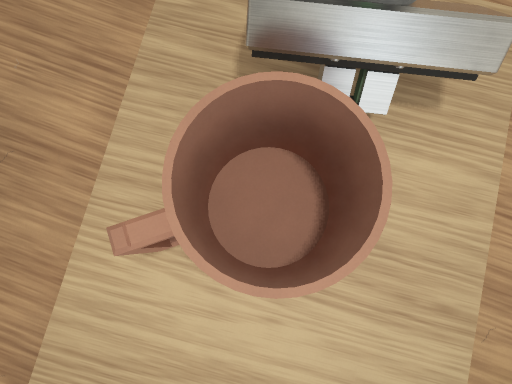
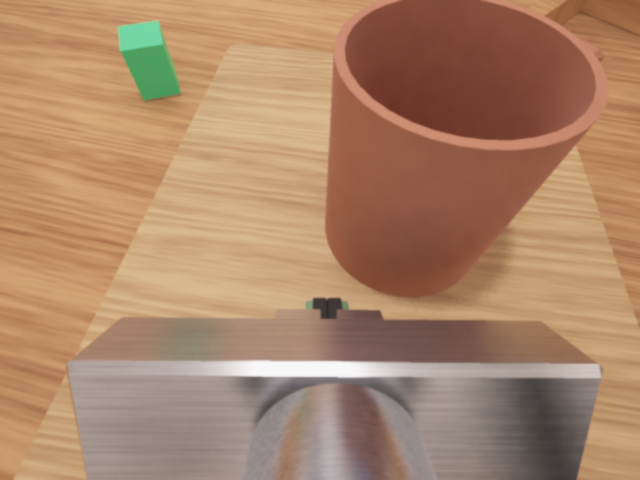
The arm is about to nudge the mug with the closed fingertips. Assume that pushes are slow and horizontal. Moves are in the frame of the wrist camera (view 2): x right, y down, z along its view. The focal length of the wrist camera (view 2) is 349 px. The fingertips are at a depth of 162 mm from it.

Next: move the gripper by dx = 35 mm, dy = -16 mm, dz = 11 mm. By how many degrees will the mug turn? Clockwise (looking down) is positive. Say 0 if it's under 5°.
-13

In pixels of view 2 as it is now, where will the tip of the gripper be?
(397, 273)

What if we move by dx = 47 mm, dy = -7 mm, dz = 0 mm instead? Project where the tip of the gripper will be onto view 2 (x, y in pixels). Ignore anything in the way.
(427, 296)
